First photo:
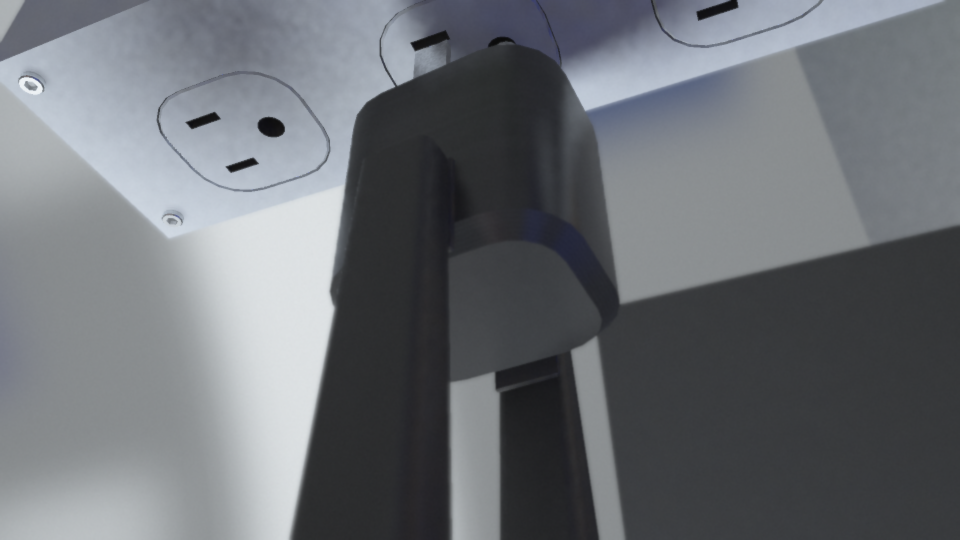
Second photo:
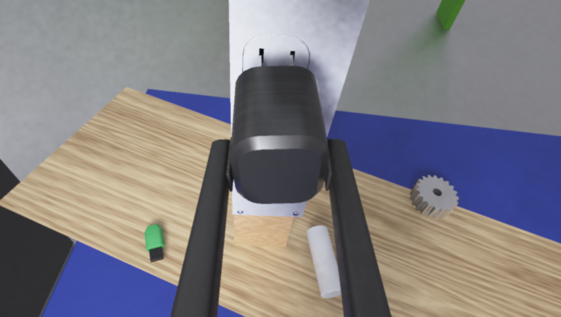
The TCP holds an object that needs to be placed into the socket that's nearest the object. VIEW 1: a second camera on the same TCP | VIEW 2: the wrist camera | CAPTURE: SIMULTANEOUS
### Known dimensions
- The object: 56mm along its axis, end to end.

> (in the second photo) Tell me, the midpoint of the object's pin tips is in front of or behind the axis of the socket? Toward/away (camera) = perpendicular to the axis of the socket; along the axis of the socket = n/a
behind

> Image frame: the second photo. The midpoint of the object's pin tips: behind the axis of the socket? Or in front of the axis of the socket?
behind

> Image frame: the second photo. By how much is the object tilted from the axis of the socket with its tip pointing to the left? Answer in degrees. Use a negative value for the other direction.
+1

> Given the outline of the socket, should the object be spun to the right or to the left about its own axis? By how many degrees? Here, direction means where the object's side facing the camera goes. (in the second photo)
right, 5°

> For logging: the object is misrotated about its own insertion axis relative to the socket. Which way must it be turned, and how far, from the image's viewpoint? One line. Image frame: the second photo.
clockwise 5 degrees
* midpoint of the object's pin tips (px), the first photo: x=476, y=64
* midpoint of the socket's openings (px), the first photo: x=471, y=59
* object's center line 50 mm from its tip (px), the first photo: x=476, y=286
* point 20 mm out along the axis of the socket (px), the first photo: x=471, y=136
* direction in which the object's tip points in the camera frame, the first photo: [0.00, -0.77, 0.64]
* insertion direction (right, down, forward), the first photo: [-0.01, -0.78, 0.62]
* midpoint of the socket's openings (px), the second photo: x=275, y=67
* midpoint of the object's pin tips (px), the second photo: x=275, y=71
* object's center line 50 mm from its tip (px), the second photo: x=279, y=165
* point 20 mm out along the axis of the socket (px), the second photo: x=275, y=98
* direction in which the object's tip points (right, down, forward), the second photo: [-0.04, -0.78, 0.62]
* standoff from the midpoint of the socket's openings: 2 mm
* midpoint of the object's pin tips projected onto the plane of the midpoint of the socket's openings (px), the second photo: x=275, y=68
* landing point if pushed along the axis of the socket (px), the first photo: x=476, y=57
